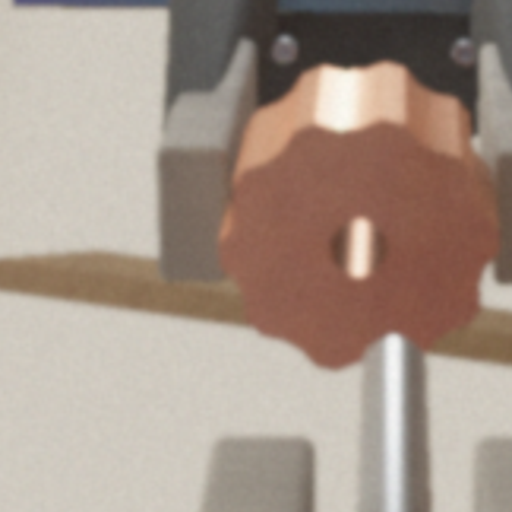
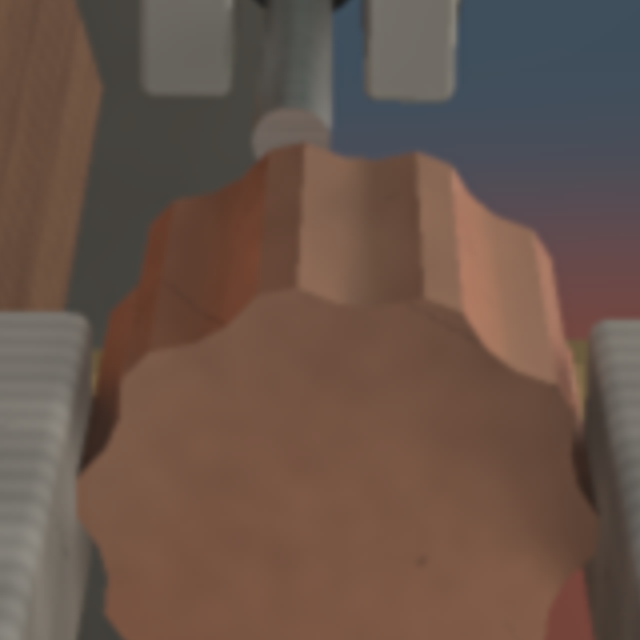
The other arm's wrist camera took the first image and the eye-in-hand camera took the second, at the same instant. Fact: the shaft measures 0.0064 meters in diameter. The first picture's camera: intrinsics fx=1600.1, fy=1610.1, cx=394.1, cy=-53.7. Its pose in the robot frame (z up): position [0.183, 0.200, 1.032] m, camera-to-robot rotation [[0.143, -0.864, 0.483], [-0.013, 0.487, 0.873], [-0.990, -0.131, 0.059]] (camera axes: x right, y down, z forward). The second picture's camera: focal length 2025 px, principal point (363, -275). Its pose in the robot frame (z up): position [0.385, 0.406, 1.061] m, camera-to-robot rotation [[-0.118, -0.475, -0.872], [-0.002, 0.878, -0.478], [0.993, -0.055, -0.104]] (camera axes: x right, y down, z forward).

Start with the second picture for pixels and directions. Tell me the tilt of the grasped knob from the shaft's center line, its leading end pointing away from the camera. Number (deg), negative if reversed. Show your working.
If it were straight, the grasped knob would be seen about 34° from end-on
It's seen about 34° from end-on
Its tail end leans 34 - 34 = 0°
Answer: 0
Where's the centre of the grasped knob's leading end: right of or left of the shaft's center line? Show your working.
Leading end at (339, 348), shaft at (291, 142)
Gap along the axis ≈ 27.6 mm
Pushed straight on, it lands at (340, 155)
Its miss has a component of 49.5 px right
Scale that way ≈ 12.12 px/mm
Offset = 49.5 / 12.12 = 4.1 mm
Answer: right
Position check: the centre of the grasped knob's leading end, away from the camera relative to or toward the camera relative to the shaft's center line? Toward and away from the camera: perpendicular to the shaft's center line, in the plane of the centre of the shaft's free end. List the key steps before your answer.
The second picture: leading end at (339, 348), shaft at (291, 142)
The first picture: leading end at (358, 248), shaft at (394, 367)
Let g be the gap along the axis, d the offset away from the second picture's camera, and s the offset to the right in the second picture
s ≈ 4.1 mm
In the second picture it looks 13.8 mm out along the axis: 0.47 g + 0.88 d - 0.02 s = 13.8
In the first picture it looks 13.1 mm out along the axis: 0.51 g - 0.86 d = 13.1
Solving: g = 27.5 mm, d = 1.1 mm
Answer: away
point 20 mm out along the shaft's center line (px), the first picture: (394, 270)
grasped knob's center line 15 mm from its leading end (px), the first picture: (362, 193)
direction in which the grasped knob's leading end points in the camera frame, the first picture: [-0.01, 0.27, -0.96]
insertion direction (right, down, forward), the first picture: [0.00, 0.27, -0.96]
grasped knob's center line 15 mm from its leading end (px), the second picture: (337, 487)
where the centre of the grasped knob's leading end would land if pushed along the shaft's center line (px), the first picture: (352, 377)
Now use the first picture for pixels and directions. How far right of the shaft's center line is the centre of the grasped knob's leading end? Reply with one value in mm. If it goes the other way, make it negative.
-4.1
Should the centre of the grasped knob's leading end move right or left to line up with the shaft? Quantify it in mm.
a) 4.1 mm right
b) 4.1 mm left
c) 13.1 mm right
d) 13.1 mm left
a
